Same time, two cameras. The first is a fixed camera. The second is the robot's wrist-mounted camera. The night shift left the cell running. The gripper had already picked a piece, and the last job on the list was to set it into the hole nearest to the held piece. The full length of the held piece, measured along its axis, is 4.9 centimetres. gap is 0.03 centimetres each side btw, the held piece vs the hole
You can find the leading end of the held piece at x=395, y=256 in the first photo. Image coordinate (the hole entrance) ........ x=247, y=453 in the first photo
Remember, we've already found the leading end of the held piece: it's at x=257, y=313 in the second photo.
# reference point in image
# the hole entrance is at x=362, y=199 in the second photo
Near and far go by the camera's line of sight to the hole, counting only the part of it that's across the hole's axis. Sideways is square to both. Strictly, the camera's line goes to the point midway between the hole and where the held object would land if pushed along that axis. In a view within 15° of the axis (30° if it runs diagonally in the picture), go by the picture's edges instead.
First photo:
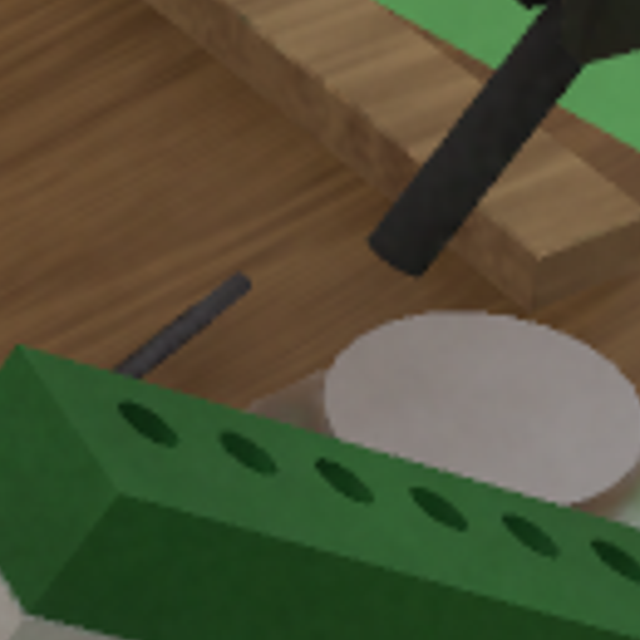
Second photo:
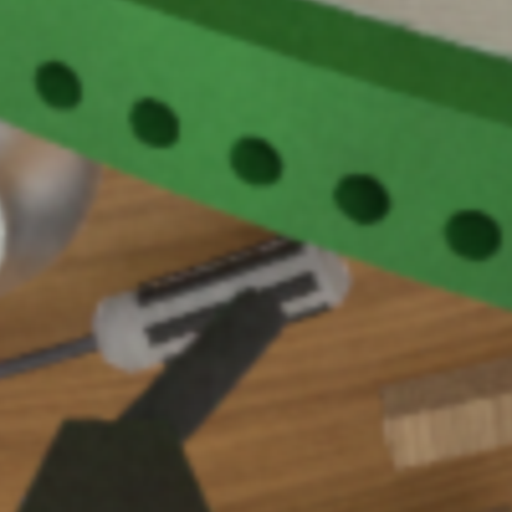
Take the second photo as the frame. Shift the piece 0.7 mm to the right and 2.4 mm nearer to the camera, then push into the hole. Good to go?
Yes. It's already straight, so go ahead.
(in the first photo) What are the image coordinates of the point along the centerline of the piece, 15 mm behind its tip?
x=474, y=153
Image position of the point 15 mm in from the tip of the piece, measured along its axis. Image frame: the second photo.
x=199, y=378
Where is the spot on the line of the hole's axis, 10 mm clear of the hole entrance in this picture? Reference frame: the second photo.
x=333, y=234
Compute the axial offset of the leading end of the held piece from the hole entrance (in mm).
28.5
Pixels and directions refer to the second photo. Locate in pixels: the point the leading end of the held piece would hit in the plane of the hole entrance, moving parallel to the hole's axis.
x=348, y=207
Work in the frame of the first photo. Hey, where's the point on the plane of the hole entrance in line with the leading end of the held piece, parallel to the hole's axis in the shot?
x=249, y=445
